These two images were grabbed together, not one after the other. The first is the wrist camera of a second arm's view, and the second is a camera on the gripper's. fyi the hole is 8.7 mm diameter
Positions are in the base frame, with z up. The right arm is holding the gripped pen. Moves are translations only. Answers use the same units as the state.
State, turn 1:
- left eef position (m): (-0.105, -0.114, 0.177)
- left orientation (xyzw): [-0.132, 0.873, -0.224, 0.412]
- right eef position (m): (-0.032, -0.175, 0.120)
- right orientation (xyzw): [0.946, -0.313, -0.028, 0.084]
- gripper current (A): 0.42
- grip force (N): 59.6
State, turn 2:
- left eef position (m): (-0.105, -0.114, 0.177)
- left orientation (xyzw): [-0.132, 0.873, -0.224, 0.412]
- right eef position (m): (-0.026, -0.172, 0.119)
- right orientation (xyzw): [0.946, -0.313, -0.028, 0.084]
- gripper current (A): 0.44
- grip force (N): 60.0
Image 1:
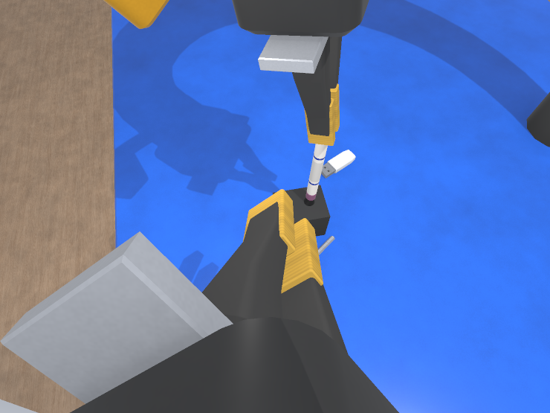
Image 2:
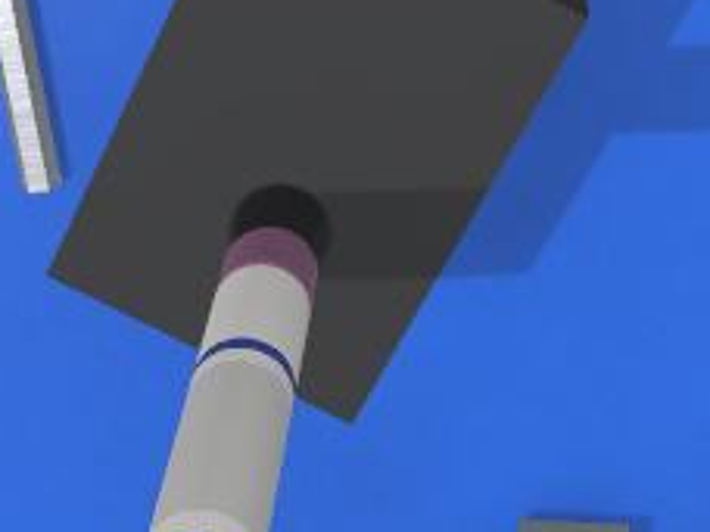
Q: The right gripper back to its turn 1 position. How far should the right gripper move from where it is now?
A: (-0.006, -0.003, 0.001)
